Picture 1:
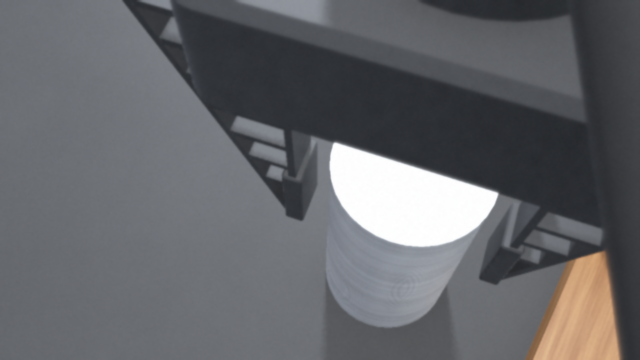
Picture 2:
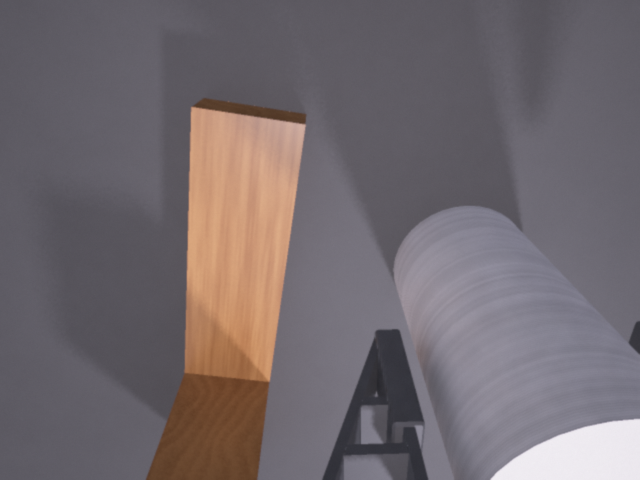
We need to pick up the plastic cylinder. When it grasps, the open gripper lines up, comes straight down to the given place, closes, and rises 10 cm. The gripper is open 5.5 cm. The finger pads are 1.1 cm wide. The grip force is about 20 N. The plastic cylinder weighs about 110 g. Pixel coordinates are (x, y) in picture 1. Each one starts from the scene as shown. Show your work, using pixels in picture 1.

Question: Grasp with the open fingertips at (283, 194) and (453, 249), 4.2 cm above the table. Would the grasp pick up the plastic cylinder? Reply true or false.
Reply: Way in: a finger hits the plastic cylinder at (478, 217).
Answer: false

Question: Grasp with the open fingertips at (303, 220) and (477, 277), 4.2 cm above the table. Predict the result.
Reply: Way in: clear.
The fingers overlap it by 3.9 cm from their tips.
Width at the pads: 4.2 cm
Once gripped, the pads press on it about 5° from head-on.
Weight: about 110 g
Center of mass: (397, 226), 0.9 cm horizontally from the middle of where it's gripped
The pads can hold that.
Answer: It's held firmly, and lifts cleanly.

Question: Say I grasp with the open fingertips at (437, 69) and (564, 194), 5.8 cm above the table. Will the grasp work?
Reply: Way in: clear.
Between the pads: nothing. They close 1.1 cm to the side of it.
Answer: No.
